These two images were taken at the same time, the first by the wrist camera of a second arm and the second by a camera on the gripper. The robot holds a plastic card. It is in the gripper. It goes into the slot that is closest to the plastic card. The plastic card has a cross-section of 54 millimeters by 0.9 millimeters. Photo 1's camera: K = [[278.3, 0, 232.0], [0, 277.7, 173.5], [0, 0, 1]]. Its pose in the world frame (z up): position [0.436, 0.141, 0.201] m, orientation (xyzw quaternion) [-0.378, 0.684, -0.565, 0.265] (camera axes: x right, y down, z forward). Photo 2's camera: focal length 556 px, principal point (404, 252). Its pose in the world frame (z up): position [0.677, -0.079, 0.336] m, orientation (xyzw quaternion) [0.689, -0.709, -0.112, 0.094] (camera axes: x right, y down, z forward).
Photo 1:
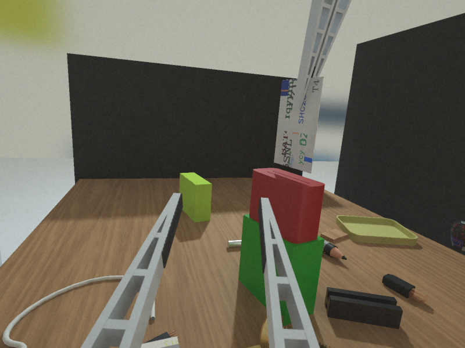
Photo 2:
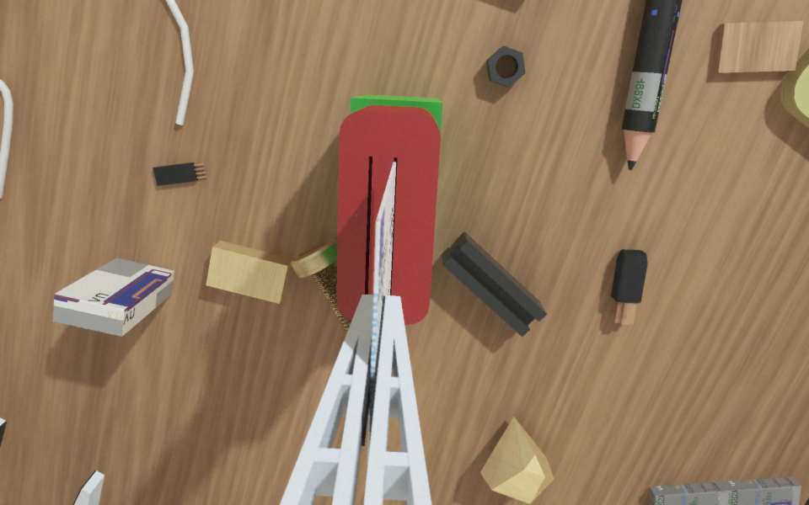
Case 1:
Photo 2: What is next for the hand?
It's lined up and straight, so push it straight in.
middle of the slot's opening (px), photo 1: (289, 176)
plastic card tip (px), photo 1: (291, 167)
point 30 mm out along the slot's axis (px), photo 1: (293, 147)
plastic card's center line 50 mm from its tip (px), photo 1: (296, 117)
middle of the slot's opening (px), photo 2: (392, 232)
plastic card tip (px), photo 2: (391, 239)
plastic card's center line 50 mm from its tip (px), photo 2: (383, 289)
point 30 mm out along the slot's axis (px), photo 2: (388, 256)
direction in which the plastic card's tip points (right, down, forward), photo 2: [0.02, -0.29, 0.96]
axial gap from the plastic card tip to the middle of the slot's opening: 9.7 mm
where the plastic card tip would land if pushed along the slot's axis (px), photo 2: (392, 232)
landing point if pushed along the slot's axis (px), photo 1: (289, 176)
